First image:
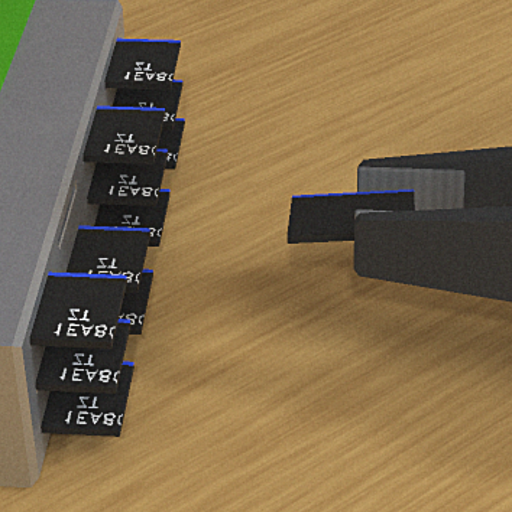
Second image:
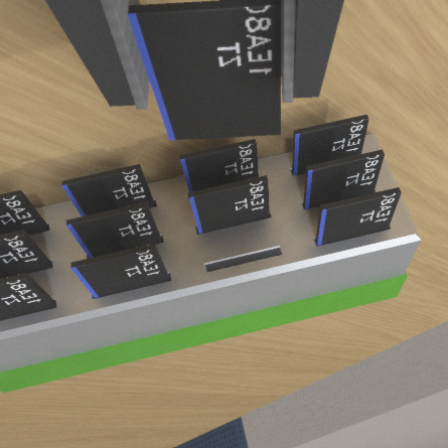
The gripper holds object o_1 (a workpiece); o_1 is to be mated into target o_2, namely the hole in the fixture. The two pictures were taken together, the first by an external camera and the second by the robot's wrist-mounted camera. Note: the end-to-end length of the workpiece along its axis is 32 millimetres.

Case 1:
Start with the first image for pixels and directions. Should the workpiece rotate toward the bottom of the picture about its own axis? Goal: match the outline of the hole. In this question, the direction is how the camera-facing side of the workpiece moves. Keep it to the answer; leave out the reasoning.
Yes
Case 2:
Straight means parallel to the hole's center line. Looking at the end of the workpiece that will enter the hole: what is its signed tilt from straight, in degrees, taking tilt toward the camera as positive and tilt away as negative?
-2°
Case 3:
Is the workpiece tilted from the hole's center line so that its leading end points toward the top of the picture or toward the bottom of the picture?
Down
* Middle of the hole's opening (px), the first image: (67, 214)
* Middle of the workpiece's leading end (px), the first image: (289, 219)
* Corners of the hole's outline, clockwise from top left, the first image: (75, 181), (76, 189), (59, 248), (58, 240)
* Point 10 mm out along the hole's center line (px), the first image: (105, 215)
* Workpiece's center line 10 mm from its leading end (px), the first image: (328, 217)
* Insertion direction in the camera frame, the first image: [-1.00, -0.03, 0.09]
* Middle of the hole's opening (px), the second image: (243, 258)
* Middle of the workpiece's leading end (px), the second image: (225, 134)
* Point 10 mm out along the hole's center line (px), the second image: (241, 243)
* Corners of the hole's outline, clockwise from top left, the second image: (204, 264), (279, 246), (281, 253), (206, 271)
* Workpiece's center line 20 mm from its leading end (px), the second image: (213, 63)
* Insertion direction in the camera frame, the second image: [0.04, 0.40, 0.91]
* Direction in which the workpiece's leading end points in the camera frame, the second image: [0.04, 0.32, 0.95]
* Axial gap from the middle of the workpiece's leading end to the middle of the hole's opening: 57.7 mm
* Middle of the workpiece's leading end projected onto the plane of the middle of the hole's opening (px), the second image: (242, 261)
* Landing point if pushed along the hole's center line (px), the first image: (67, 210)
